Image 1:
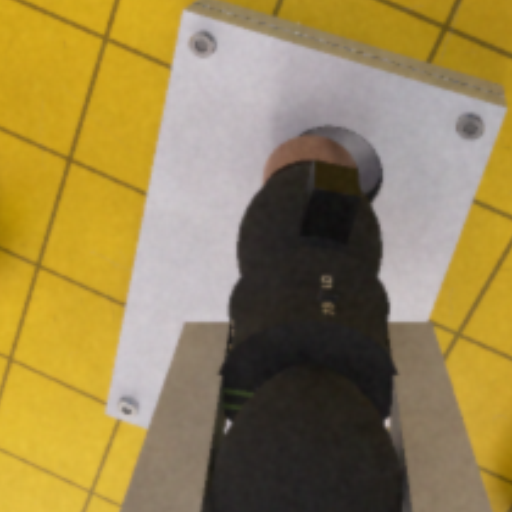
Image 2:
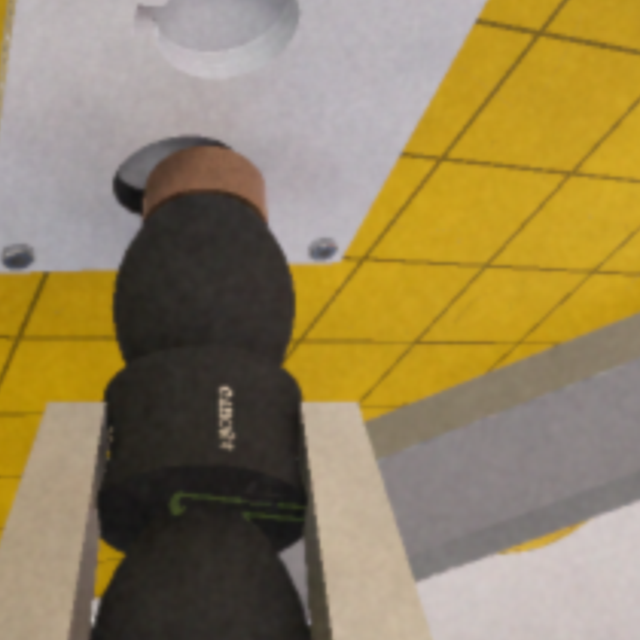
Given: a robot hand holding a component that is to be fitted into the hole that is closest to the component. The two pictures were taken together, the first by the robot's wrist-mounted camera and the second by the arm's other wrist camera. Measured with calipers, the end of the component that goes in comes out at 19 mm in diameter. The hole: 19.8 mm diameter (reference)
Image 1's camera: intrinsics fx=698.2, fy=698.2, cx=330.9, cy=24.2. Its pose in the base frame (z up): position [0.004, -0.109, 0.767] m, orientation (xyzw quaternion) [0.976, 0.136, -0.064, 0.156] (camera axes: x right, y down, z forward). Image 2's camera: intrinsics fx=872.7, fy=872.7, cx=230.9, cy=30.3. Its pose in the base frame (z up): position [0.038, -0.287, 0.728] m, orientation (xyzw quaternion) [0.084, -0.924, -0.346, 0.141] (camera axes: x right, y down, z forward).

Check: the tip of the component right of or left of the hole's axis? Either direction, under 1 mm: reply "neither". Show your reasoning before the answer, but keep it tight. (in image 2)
Tip at [205, 187], hole at [177, 179]
Gap along the axis ≈ 2.1 mm
Pushed straight in, it lands at [203, 176]
Its miss has a component of 25.6 px right
Scale that way ≈ 6.31 px/mm
Offset = 25.6 / 6.31 = 4.1 mm
=> Right

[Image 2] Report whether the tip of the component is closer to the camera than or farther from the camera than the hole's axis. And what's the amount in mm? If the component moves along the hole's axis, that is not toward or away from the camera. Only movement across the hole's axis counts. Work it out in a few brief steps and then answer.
Image 2: tip at [205, 187], hole at [177, 179]
Image 1: tip at [310, 173], hole at [332, 172]
Let g be the gap along the axis, d the offset away from image 2's camera, and s the offset to the right in image 2
s ≈ 4.1 mm
In image 2 it looks 2.1 mm out along the axis: 0.79 g + 0.61 d - 0.01 s = 2.1
In image 1 it looks 1.7 mm out along the axis: 0.5 g - 0.8 d + 0.33 s = 1.7
Solving: g = 2.1 mm, d = 0.8 mm
=> 0.8 mm farther

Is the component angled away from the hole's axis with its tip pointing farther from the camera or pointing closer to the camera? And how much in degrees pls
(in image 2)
7° farther
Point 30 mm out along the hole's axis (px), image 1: [302, 261]
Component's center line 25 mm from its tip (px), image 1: [309, 260]
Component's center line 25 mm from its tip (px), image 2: [204, 324]
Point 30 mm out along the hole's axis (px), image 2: [213, 355]
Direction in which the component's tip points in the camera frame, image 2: [-0.02, -0.60, 0.80]
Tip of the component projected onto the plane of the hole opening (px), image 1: [312, 168]

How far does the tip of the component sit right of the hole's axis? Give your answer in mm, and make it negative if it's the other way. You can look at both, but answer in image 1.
-4.0
